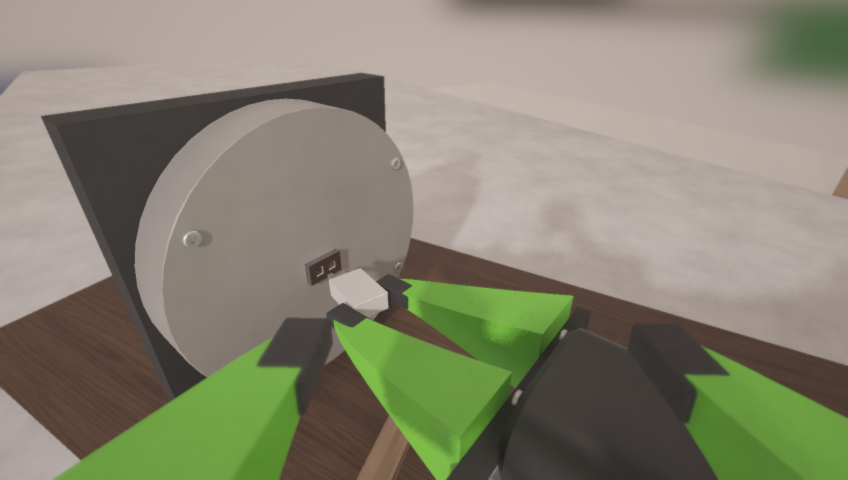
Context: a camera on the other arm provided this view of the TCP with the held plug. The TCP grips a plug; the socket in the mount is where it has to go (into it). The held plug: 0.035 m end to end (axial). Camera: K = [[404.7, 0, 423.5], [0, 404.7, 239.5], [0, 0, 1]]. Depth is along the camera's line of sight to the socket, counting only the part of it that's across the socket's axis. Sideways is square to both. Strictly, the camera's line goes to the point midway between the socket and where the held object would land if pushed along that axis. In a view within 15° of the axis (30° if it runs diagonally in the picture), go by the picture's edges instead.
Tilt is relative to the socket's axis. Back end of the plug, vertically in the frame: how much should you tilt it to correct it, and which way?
9°, up
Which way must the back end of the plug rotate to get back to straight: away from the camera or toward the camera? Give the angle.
Away from the camera, 11°
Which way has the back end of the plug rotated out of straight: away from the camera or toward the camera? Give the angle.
Toward the camera, 11°
